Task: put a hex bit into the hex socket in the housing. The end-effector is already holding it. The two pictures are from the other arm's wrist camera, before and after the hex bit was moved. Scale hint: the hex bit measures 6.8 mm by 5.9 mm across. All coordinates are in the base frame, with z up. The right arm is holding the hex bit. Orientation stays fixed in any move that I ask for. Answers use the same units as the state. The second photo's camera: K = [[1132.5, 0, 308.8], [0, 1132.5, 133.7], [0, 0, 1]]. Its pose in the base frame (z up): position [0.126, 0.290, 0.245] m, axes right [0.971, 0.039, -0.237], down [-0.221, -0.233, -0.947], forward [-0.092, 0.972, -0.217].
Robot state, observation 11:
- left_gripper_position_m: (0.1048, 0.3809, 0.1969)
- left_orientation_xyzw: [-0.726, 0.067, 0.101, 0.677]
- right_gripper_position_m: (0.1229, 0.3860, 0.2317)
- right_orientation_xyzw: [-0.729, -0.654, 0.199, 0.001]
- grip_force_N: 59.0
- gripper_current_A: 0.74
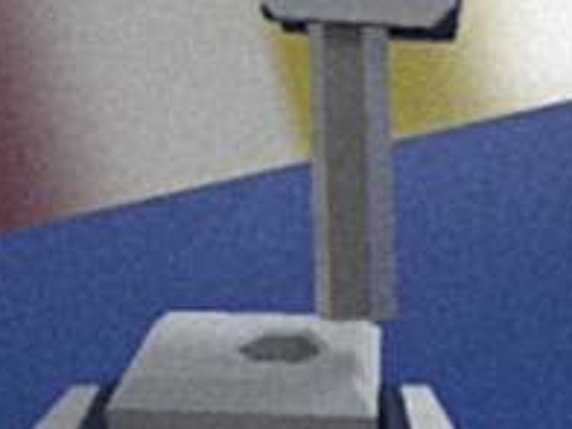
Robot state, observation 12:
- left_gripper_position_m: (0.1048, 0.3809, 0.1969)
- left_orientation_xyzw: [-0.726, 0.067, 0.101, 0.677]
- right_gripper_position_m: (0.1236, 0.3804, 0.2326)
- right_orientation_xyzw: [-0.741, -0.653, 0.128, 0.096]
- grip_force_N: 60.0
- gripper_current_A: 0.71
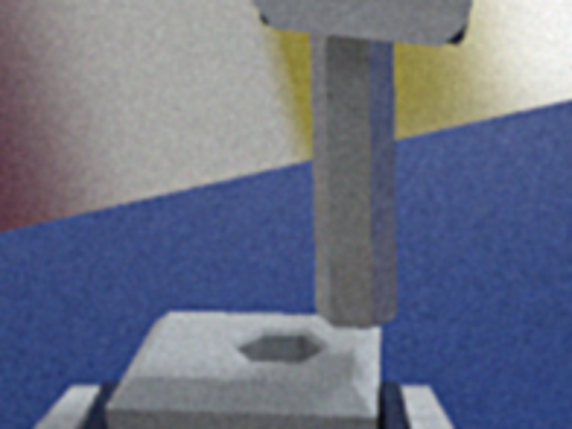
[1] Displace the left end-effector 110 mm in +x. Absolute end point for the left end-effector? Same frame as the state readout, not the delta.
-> (0.2148, 0.3809, 0.1969)

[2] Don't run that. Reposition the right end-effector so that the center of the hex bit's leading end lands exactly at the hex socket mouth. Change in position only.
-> (-0.0072, 0.0025, -0.0019)

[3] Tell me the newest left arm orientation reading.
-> [-0.726, 0.067, 0.101, 0.677]
